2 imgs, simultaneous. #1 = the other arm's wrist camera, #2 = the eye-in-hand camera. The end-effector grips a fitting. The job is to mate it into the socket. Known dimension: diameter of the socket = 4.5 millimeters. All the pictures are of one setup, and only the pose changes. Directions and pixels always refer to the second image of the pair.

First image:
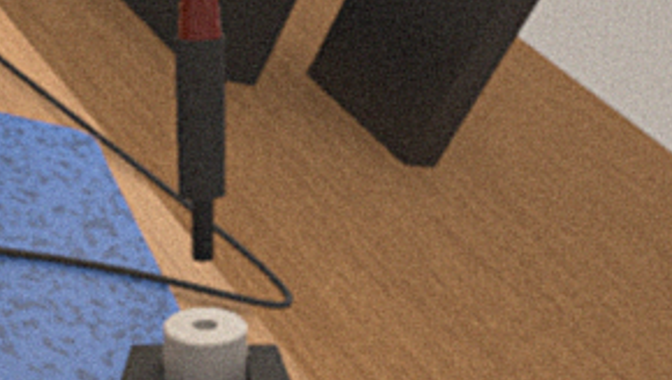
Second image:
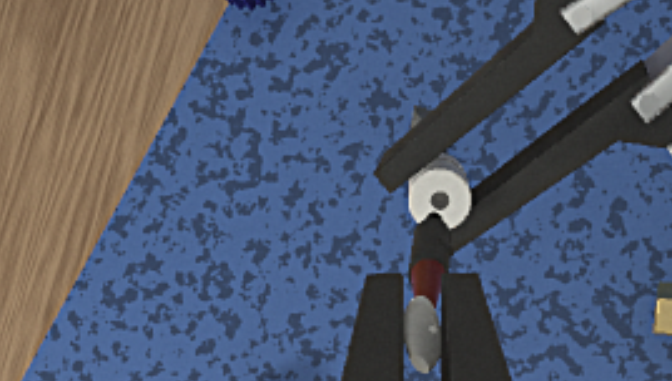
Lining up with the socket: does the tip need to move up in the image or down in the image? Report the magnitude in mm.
Up, 2.0 mm

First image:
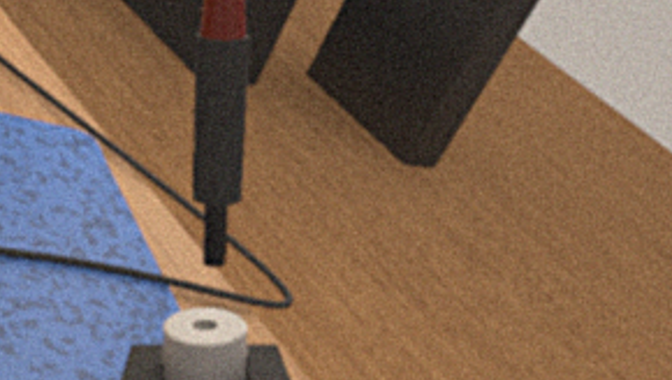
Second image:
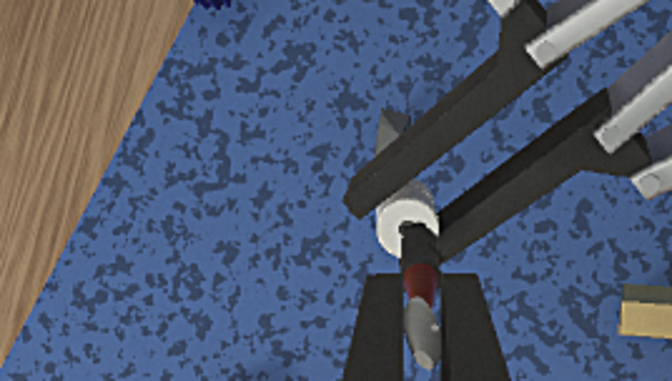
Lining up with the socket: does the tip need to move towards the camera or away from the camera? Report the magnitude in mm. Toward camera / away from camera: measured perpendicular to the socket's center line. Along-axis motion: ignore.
Away, 3.4 mm

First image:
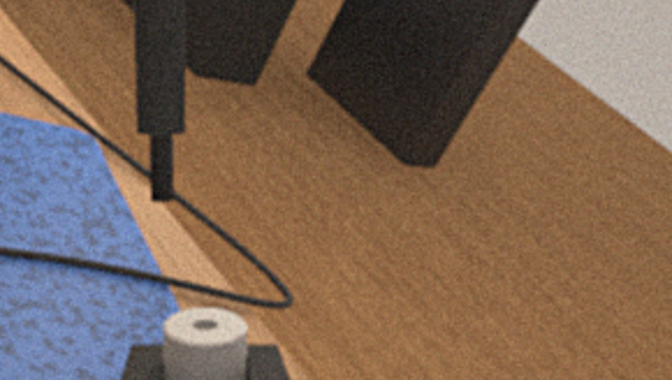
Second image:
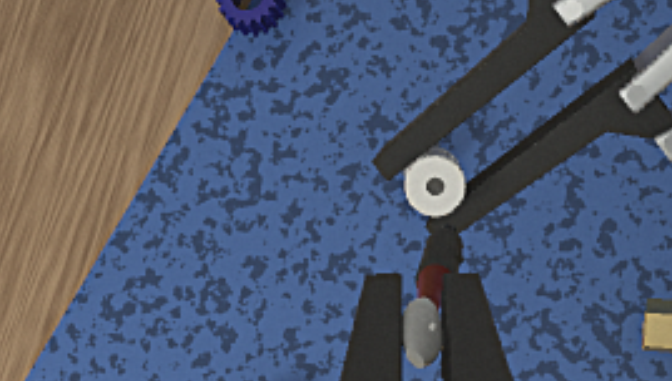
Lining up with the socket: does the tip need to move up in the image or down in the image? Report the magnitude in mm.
Up, 7.6 mm
